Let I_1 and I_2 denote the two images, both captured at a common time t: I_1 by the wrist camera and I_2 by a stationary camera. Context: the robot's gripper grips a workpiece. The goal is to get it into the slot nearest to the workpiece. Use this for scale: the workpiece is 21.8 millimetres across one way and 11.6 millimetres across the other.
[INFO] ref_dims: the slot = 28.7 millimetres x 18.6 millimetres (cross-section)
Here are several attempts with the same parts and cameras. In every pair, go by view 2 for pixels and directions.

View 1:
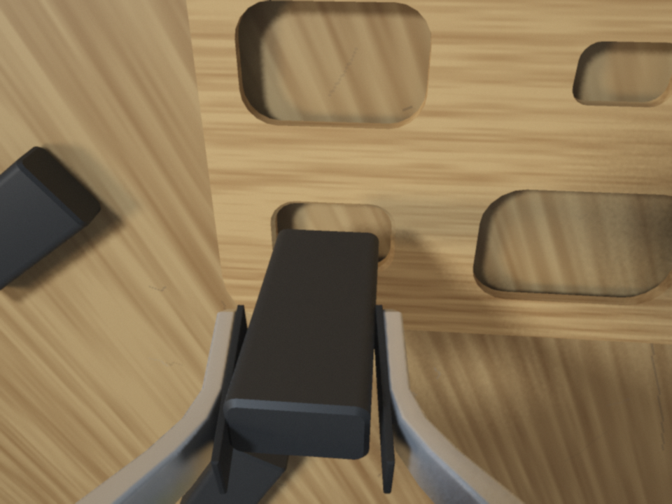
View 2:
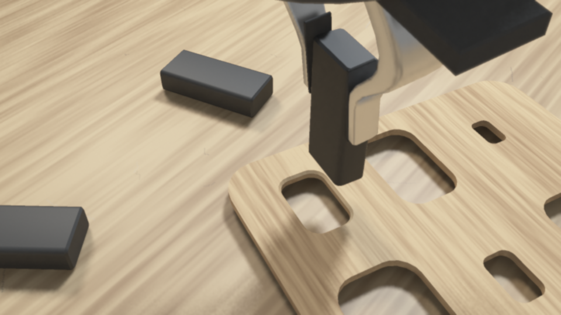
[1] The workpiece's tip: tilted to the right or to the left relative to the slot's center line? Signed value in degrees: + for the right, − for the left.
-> 0
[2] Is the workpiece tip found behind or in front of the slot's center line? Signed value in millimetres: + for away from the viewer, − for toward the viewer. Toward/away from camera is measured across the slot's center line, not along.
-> 3.5
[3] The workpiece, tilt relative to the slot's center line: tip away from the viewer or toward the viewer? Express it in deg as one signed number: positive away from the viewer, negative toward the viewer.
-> 0
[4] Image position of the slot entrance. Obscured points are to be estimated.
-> (315, 200)
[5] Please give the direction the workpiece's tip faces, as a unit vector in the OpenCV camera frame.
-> [0.00, 0.72, 0.70]

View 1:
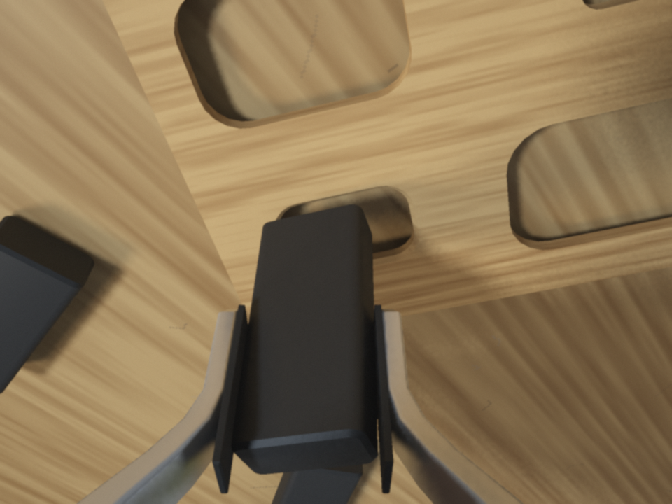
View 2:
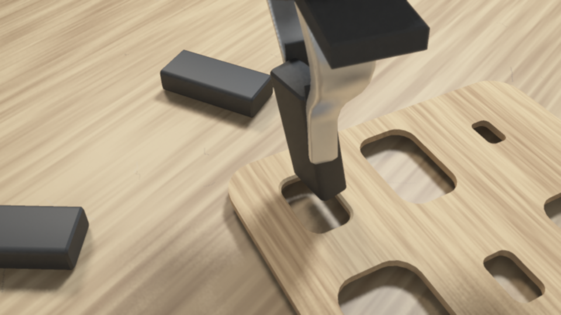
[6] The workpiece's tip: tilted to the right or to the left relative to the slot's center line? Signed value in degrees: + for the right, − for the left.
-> 11
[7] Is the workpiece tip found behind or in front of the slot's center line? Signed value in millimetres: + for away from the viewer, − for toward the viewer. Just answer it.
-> 7.3
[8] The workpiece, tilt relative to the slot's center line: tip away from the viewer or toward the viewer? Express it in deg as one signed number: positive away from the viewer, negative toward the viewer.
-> 1
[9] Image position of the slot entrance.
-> (315, 200)
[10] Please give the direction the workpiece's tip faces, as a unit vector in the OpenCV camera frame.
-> [0.19, 0.70, 0.69]

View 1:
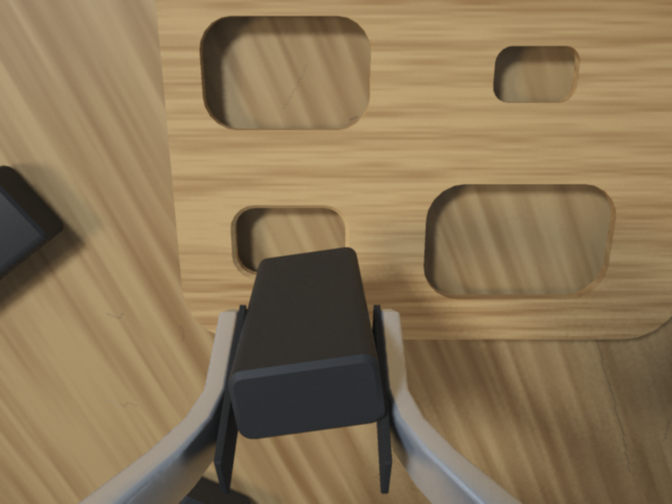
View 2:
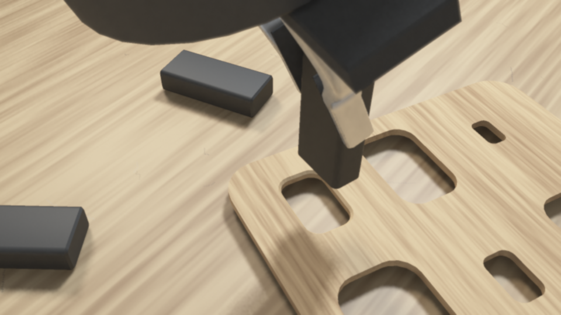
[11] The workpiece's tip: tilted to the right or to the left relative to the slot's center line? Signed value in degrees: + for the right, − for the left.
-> -1
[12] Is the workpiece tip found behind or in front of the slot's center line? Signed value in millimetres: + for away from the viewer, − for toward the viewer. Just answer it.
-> -5.0
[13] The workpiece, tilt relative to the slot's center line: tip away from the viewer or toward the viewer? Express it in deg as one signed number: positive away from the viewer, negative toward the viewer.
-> 2
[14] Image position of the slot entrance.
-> (315, 200)
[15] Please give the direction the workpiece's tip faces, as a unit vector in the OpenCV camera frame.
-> [-0.01, 0.70, 0.72]

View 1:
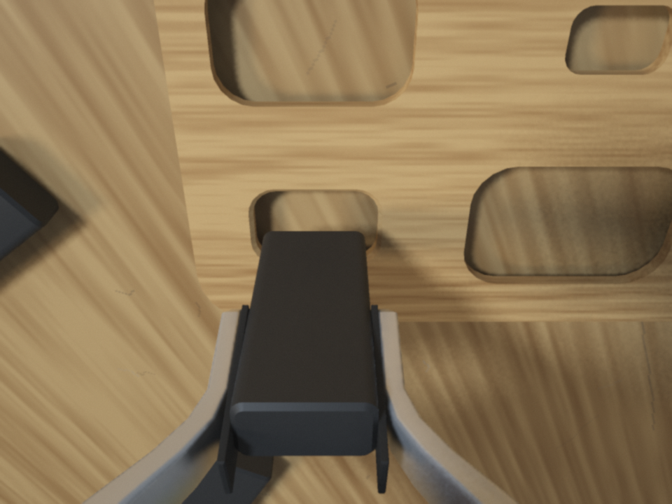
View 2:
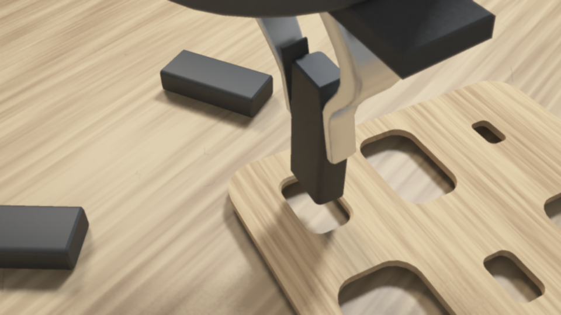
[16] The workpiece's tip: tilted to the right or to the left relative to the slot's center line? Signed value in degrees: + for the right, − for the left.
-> 0
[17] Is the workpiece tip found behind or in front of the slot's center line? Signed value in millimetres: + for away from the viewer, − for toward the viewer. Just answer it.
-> 0.0
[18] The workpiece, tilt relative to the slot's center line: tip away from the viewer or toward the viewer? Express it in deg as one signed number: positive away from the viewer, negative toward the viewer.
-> 0
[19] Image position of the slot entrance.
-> (315, 200)
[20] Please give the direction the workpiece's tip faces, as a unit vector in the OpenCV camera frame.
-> [0.00, 0.72, 0.70]

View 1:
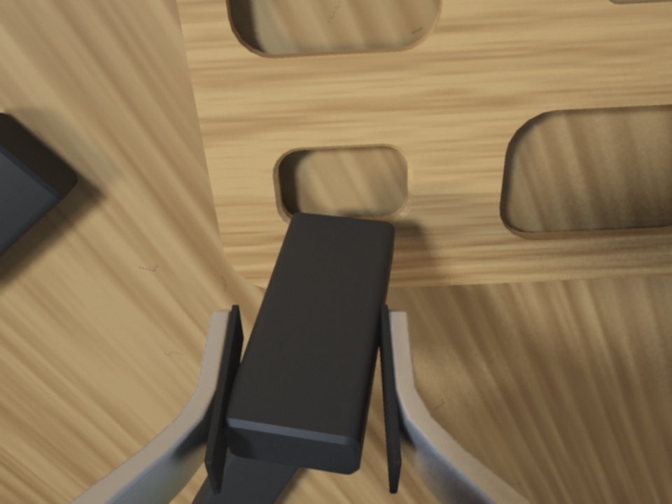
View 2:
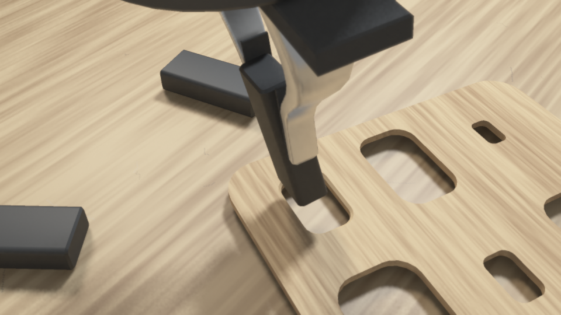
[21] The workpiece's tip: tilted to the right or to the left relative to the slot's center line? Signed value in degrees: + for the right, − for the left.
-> 15
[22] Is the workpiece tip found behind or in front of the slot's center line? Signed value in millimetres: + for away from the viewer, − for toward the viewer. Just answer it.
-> -2.6
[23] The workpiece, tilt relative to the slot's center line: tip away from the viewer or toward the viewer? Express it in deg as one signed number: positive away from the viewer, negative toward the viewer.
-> -4
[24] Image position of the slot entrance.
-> (315, 200)
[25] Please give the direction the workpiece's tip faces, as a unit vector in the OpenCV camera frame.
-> [0.26, 0.74, 0.62]
